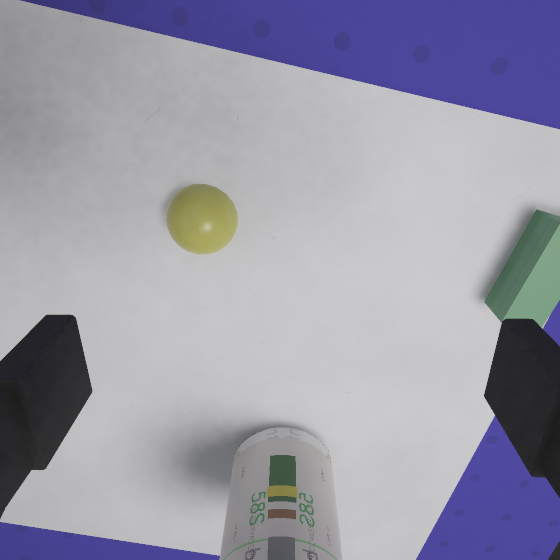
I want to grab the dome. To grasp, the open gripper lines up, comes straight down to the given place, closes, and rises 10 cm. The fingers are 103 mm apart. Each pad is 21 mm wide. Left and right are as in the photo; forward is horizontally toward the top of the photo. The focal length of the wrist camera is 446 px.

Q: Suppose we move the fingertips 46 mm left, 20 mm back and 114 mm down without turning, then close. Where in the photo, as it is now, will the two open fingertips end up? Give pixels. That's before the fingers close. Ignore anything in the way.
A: [96, 256] and [299, 257]

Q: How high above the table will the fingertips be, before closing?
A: 13 mm

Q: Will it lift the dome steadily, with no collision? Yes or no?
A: No
